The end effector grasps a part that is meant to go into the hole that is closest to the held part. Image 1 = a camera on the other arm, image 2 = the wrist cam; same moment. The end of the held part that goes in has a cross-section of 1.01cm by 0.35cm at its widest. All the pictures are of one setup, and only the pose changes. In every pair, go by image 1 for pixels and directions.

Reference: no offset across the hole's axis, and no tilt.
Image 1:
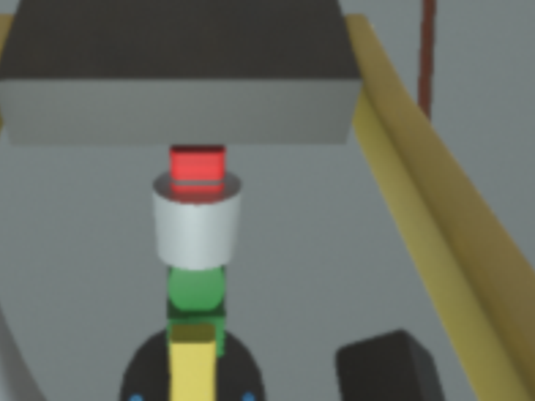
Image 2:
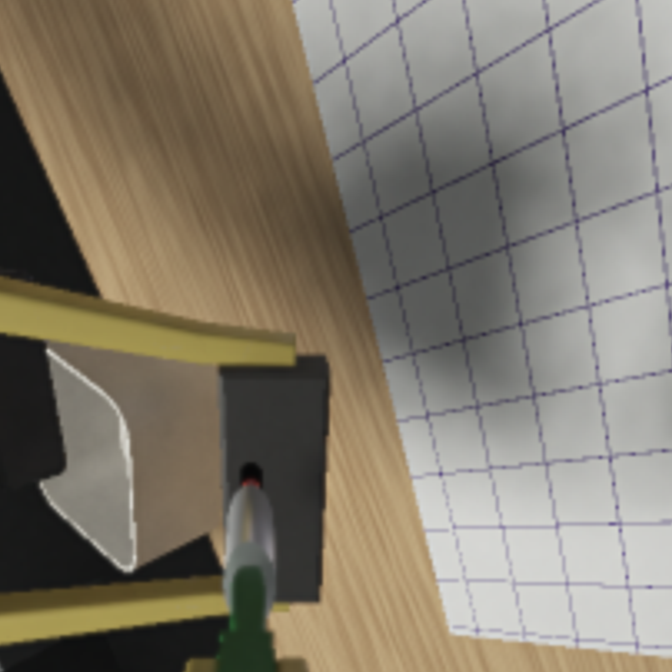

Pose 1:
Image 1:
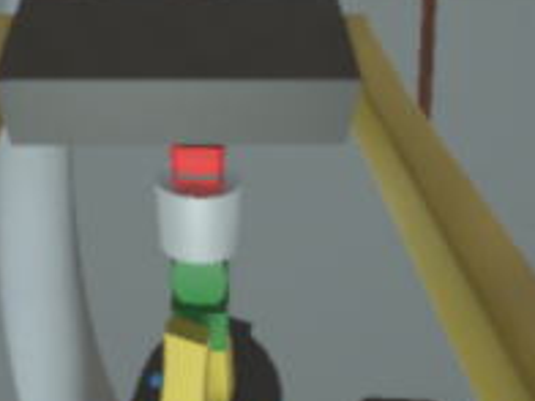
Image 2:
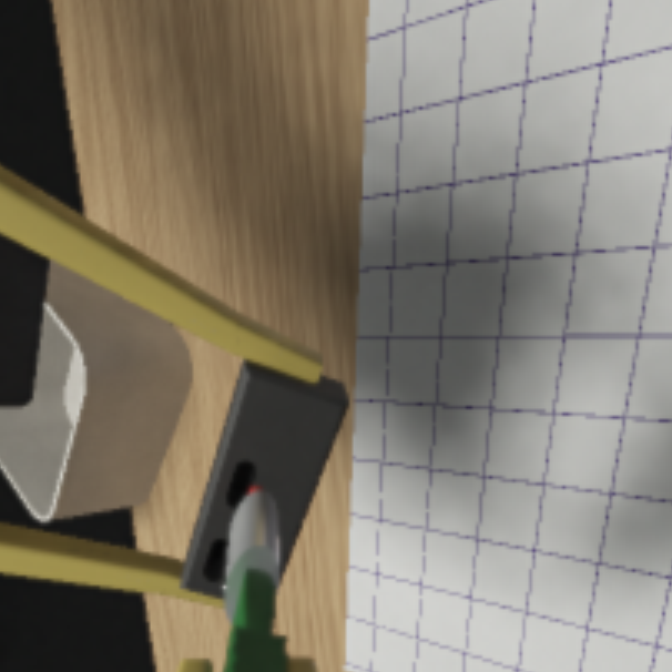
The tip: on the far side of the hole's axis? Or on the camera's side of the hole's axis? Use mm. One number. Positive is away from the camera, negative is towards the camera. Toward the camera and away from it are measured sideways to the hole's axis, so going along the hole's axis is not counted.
+3.0
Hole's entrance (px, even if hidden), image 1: [198, 119]

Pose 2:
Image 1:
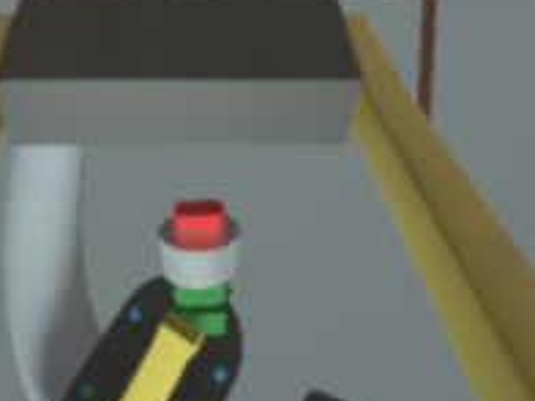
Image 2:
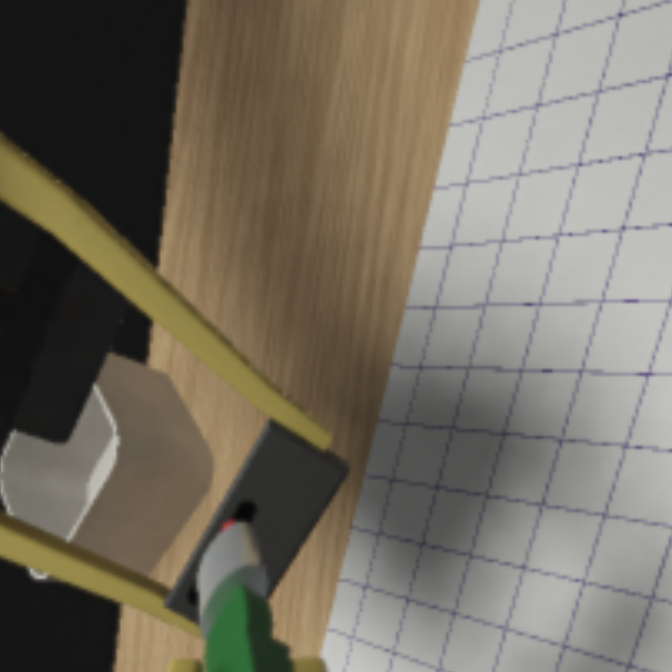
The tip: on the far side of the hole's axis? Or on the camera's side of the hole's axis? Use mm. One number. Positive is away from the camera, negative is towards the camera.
-1.8
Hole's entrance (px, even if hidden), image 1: [198, 119]

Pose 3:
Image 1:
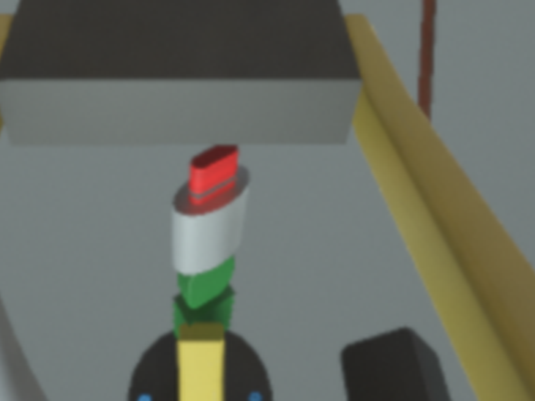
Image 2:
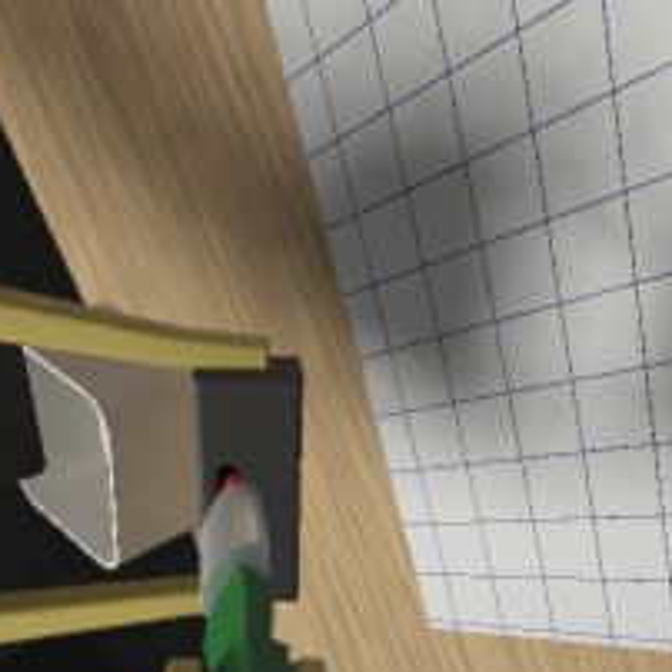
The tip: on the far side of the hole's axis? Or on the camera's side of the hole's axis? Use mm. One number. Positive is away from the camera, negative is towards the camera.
+0.4
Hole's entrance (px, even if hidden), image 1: [198, 119]

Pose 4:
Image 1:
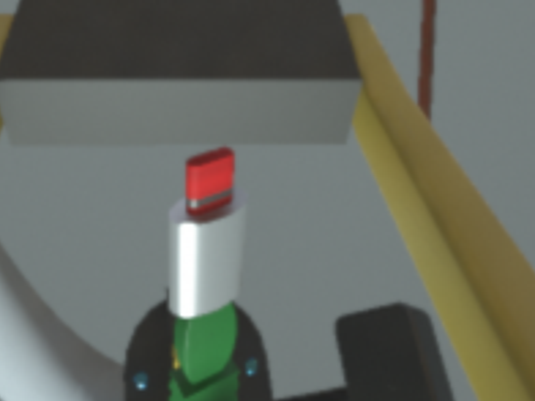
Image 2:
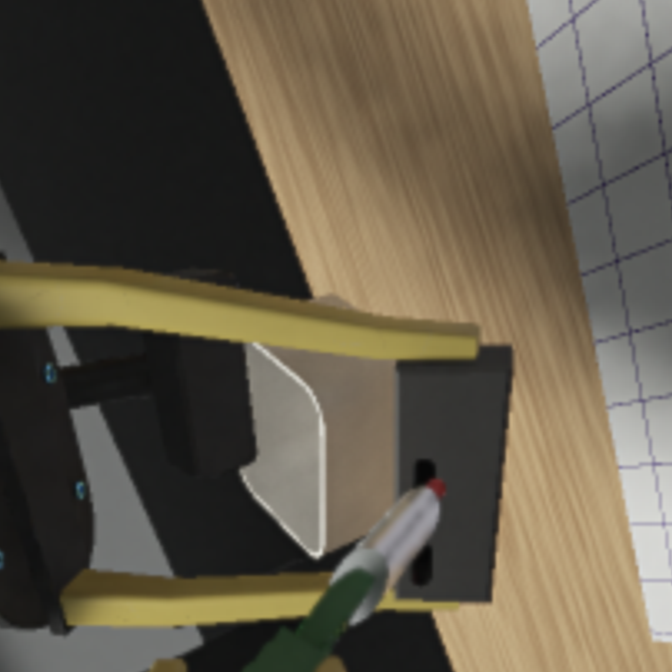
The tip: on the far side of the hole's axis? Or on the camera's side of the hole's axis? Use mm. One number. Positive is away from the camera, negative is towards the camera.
+2.2
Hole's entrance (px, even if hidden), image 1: [198, 119]

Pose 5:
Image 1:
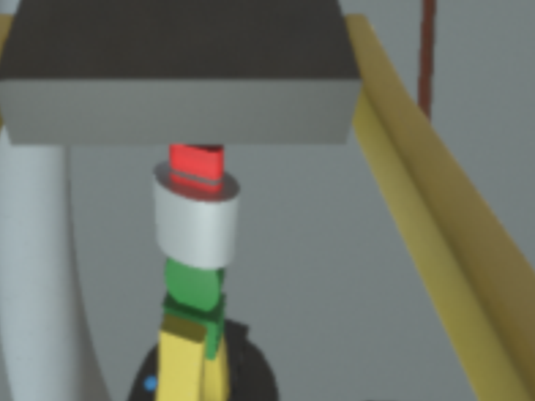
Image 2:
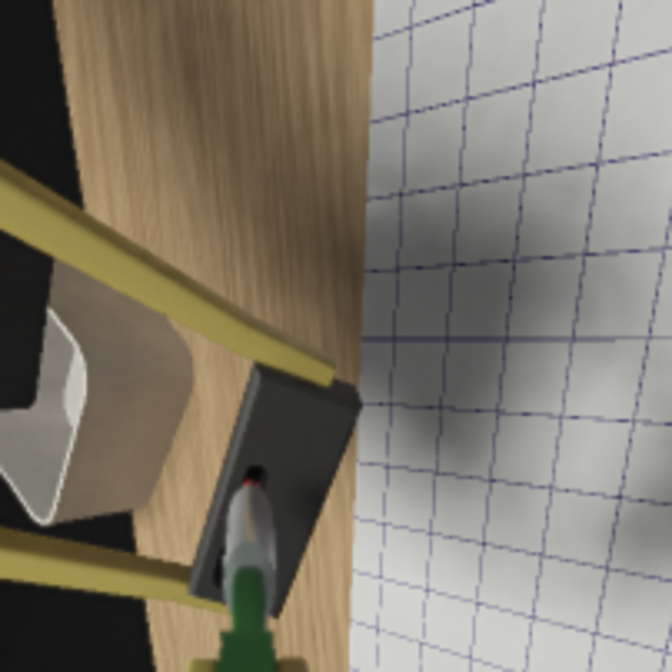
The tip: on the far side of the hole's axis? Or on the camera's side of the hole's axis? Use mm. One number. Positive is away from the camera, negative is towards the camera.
0.0
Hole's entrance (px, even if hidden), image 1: [198, 119]
